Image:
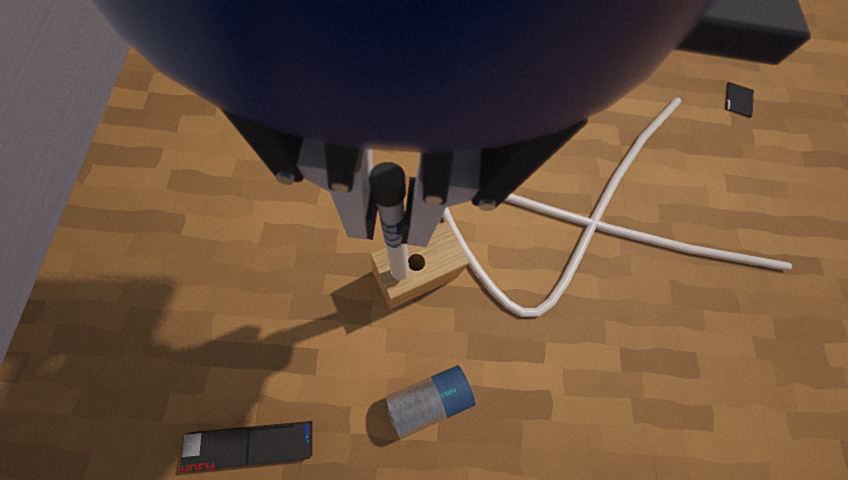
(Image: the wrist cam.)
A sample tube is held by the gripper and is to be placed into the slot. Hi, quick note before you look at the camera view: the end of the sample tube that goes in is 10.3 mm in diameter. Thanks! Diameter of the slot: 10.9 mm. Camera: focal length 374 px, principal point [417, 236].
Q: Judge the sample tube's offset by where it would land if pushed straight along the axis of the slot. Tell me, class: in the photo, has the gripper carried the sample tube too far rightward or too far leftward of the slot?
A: It has carried it too far leftward.
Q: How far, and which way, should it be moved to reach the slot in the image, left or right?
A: 10 mm right
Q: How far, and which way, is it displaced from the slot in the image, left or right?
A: 10 mm left
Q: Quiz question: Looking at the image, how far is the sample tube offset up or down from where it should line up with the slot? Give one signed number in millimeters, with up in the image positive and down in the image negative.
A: -7 mm
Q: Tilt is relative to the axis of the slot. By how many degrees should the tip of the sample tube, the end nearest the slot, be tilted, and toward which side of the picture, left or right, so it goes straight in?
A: 5° to the left
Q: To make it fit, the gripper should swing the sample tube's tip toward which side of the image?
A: Left
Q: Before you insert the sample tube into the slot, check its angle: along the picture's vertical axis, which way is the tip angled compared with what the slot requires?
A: Down
